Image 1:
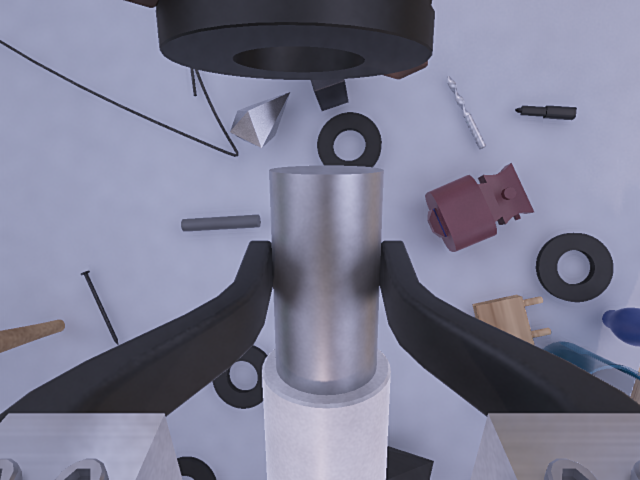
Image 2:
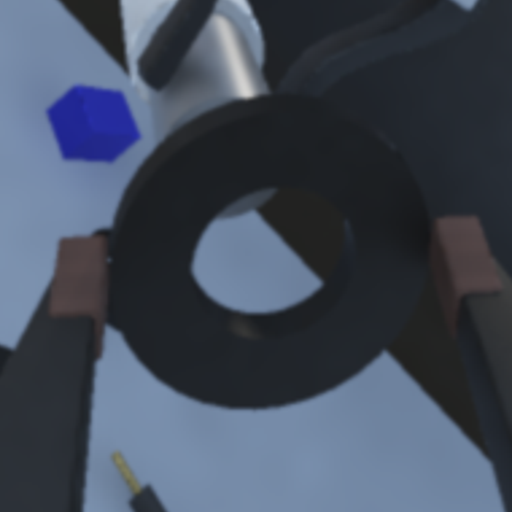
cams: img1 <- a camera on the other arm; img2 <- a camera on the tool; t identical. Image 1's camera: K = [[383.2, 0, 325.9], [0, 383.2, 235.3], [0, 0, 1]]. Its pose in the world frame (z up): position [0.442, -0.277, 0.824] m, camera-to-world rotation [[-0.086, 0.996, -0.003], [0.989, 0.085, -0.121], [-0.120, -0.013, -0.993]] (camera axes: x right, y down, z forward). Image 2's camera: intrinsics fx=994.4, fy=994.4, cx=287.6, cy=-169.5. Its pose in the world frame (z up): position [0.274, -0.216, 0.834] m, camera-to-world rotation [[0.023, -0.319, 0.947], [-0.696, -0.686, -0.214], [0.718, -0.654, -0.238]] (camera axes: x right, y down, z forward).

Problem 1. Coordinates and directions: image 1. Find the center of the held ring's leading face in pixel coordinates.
(299,61)
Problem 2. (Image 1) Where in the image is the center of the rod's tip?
(326,169)
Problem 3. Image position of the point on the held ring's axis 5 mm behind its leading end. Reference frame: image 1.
(298,34)
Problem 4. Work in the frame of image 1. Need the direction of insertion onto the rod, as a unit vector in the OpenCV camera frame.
[0.00, 0.97, 0.25]
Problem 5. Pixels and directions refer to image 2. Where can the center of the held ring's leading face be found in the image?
(267,240)
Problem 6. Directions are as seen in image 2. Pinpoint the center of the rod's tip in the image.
(225,158)
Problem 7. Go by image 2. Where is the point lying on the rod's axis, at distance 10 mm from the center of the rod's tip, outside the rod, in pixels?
(233,186)
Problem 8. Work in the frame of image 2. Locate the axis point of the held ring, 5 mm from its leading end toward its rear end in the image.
(273,258)
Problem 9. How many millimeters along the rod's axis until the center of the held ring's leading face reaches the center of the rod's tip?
21.4 mm
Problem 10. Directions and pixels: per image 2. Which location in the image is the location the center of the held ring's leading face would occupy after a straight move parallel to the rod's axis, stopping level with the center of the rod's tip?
(247,174)
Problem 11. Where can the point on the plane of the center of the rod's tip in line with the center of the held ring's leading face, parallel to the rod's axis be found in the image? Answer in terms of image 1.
(301,169)
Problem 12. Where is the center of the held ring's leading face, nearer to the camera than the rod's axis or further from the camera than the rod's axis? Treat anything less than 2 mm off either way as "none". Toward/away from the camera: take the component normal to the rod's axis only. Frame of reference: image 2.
further
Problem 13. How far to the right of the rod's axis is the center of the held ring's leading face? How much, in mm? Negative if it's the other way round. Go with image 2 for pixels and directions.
3.0
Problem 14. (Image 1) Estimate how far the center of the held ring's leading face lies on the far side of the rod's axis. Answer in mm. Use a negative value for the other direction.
0.6
